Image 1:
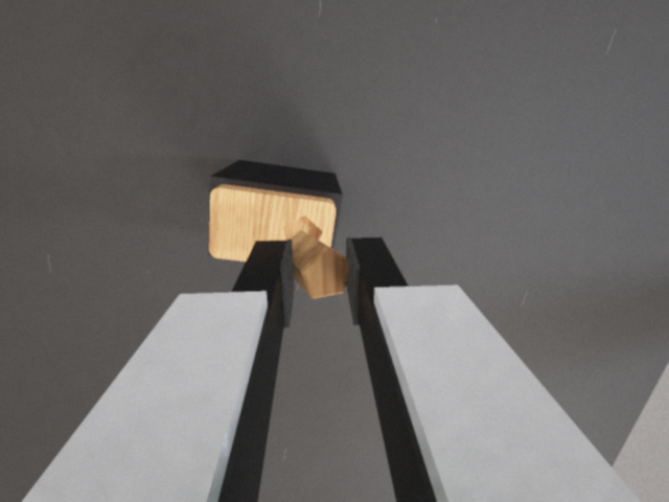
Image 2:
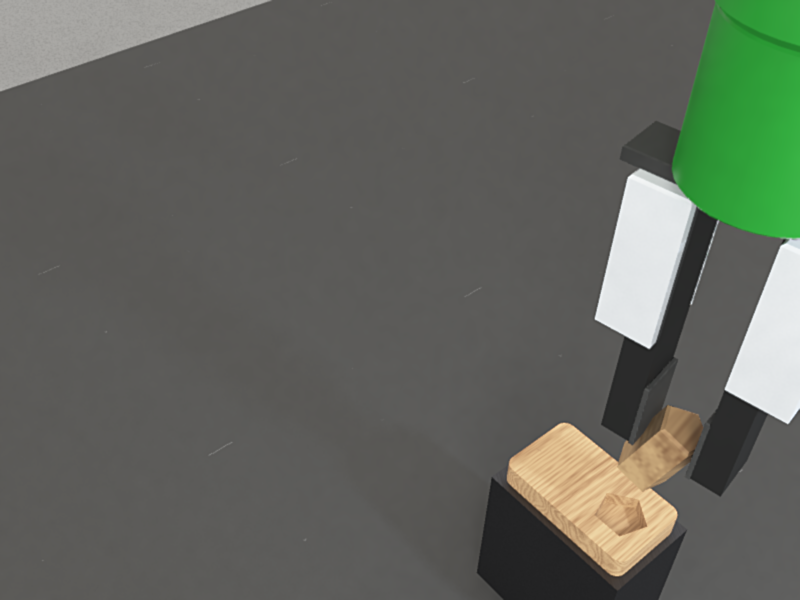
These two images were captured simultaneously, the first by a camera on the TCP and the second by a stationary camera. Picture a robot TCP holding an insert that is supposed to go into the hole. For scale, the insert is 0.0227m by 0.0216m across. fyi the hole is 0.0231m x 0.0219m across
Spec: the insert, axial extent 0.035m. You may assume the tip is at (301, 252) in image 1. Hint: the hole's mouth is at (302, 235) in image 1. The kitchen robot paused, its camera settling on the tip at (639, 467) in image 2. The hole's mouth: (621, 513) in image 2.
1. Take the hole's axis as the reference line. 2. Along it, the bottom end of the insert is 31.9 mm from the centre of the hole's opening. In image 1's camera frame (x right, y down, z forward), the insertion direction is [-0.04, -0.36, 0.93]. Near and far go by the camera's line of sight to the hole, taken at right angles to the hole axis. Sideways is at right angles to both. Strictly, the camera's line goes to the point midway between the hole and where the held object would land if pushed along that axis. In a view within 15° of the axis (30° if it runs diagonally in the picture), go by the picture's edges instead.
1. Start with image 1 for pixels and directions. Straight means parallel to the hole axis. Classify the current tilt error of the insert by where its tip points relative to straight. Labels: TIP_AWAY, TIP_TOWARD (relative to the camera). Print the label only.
TIP_AWAY
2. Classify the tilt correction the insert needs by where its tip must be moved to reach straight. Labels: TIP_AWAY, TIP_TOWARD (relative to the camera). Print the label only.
TIP_TOWARD
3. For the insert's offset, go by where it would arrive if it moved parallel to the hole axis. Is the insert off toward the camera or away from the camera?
toward the camera
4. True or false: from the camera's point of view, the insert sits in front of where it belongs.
True
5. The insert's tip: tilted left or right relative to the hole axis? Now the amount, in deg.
20° left
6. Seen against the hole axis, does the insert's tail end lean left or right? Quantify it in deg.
20° right
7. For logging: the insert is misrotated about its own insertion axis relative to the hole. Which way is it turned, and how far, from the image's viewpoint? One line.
counterclockwise 9 degrees
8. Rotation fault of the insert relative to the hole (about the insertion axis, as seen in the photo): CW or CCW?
CCW
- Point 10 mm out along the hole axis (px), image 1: (301, 241)
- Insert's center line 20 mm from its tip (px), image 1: (315, 264)
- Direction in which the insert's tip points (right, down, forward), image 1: [-0.38, -0.26, 0.89]
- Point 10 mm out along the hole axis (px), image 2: (625, 500)
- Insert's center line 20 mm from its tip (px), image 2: (665, 446)
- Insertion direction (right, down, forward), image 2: [-0.03, 0.74, 0.67]
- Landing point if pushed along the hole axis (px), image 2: (624, 512)
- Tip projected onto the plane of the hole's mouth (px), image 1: (303, 232)
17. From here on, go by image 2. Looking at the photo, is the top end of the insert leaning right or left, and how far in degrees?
Right, 21°
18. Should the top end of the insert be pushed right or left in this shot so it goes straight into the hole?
Left.
